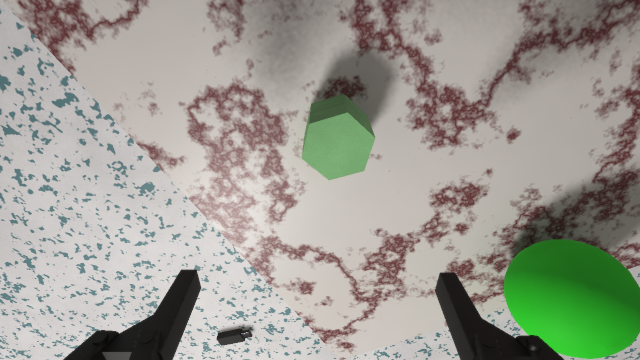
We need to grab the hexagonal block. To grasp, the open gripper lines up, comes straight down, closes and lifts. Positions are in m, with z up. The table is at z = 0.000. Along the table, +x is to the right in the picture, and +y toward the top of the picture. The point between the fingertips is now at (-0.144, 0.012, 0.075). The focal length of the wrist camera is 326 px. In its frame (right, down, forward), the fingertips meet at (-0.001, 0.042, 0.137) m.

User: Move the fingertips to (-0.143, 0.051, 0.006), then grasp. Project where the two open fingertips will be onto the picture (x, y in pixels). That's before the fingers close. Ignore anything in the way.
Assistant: (227, 129) and (413, 131)

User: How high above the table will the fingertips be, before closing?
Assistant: 0.006 m

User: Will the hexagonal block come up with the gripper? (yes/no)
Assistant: yes

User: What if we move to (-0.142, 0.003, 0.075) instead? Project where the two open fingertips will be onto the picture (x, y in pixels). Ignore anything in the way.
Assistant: (206, 293) and (436, 296)

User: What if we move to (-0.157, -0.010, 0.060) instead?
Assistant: (189, 287) and (392, 289)

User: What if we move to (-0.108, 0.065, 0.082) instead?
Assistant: (272, 180) and (589, 184)
